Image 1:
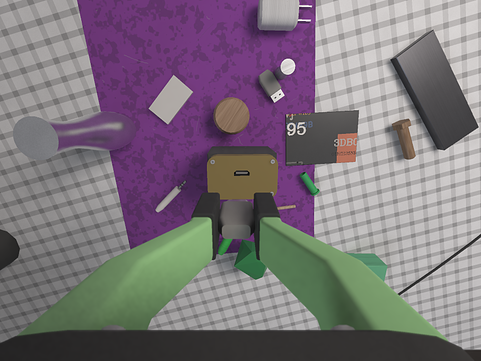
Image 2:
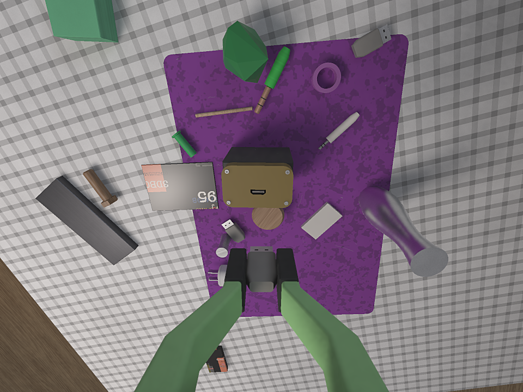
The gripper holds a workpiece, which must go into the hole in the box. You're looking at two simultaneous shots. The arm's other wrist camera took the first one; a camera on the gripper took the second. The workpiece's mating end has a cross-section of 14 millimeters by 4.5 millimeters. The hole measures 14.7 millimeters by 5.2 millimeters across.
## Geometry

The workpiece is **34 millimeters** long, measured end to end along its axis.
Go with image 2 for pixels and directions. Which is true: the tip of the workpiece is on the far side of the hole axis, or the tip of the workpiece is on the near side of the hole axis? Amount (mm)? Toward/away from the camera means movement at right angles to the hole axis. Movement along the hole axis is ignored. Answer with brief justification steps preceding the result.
Image 2: leading end at (261, 249), hole at (258, 192)
Image 1: leading end at (237, 202), hole at (241, 173)
Let g be the gap along the axis, d the offset away from image 2's camera, and s the offset to the right in image 2
s ≈ 6.5 mm
In image 2 it looks 35.9 mm out along the axis: 0.39 g + 0.92 d - 0.03 s = 35.9
In image 1 it looks 16.4 mm out along the axis: 0.23 g - 0.94 d - 0.25 s = 16.4
Solving: g = 87.4 mm, d = 2.2 mm
Answer: far side, 2.2 mm

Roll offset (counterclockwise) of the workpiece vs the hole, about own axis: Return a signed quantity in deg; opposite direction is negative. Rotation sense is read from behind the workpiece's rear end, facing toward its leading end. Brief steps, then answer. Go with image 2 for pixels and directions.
Across its leading end, its midline runs from (250, 249) to (272, 249)
Matched to the hole, that would run from (250, 249) to (272, 249)
So it's rolled about 0°
Answer: 0

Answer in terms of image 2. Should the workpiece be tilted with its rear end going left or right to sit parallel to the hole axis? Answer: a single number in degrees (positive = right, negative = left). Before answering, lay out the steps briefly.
Leading end at (261, 249)
30 mm back along its center line: (261, 281)
If it were straight, that would be at (259, 282)
The difference has a component of 1.9 px right
At about 1.88 px/mm, that's 1.9 / 1.88 = 1.0 mm
Its rear end leans asin(1.0 / 30) = 2° that way, so its leading end points left
Answer: -2
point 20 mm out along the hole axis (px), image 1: (242, 178)
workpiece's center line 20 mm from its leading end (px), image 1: (236, 217)
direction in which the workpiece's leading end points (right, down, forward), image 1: [0.00, -0.28, 0.96]
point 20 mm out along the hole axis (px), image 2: (257, 200)
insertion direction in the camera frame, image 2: [0.04, -0.40, 0.92]
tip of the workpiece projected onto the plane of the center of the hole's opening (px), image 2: (264, 194)
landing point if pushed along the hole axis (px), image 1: (235, 170)

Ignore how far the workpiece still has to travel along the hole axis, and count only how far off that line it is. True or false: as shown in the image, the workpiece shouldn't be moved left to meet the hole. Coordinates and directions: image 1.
True

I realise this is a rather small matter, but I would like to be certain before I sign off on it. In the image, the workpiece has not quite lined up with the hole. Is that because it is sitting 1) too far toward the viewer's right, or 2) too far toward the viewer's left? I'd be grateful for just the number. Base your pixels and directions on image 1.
2
